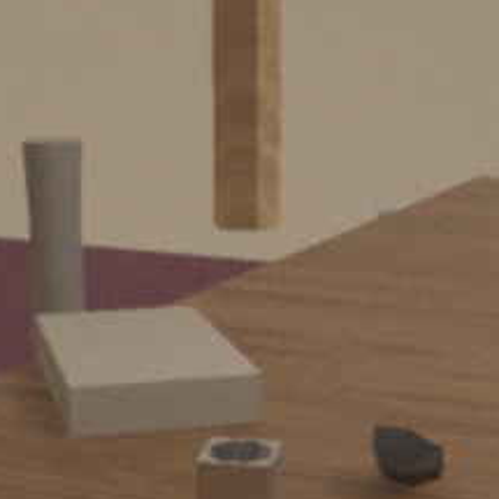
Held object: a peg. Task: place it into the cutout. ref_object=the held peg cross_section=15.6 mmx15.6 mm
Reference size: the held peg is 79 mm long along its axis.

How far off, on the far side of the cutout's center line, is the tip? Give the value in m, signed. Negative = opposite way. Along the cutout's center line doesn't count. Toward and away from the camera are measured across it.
-0.0010
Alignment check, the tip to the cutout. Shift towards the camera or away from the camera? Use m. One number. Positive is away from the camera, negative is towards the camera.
0.0010
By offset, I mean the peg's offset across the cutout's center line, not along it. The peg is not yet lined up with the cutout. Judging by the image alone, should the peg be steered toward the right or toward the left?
Toward the left
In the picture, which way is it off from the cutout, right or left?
right
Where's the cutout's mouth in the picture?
[240, 451]
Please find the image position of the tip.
[247, 225]
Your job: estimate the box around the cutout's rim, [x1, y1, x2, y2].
[206, 440, 273, 462]
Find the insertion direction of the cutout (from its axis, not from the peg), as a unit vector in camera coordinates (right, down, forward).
[0.00, 0.96, 0.26]
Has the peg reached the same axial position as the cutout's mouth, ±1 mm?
No
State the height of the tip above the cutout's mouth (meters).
0.0582
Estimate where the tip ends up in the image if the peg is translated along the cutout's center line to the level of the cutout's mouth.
[247, 452]
